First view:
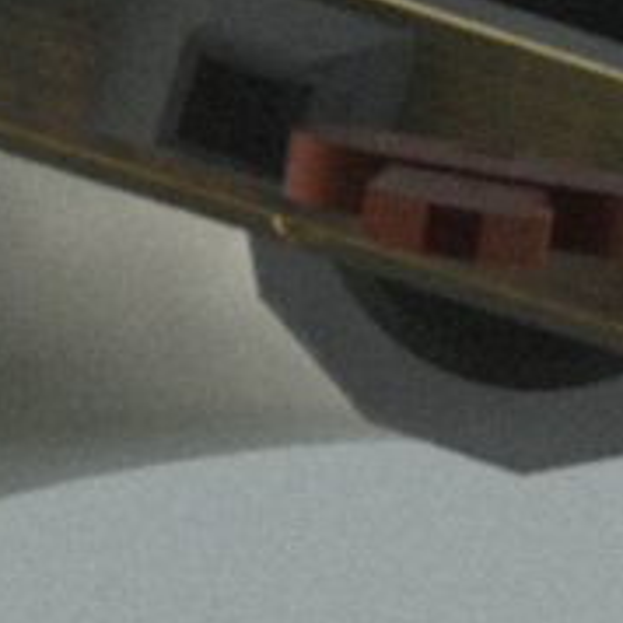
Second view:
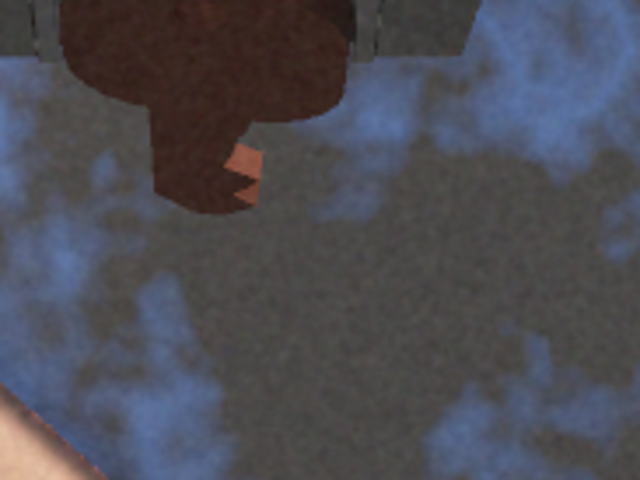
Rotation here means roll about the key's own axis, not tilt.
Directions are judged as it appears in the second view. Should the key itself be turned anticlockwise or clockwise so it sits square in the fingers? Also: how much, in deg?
anticlockwise, 8 deg
